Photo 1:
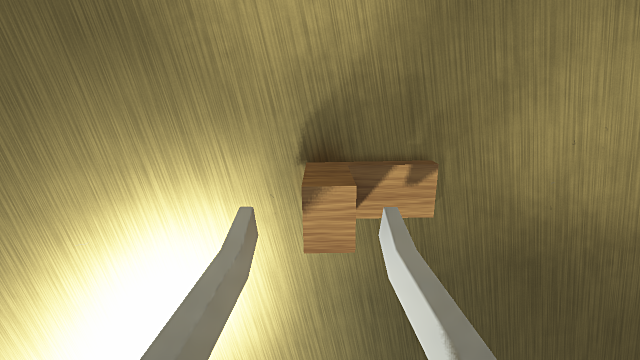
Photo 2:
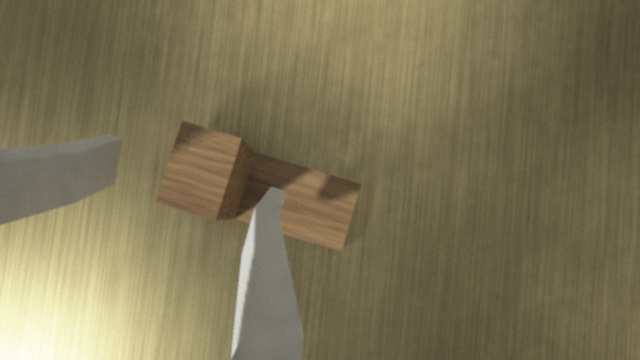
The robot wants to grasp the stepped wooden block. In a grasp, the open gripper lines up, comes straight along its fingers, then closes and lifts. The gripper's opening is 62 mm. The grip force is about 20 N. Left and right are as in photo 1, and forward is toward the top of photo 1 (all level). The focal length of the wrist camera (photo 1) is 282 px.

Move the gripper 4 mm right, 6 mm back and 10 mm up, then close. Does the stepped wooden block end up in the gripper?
Yes.
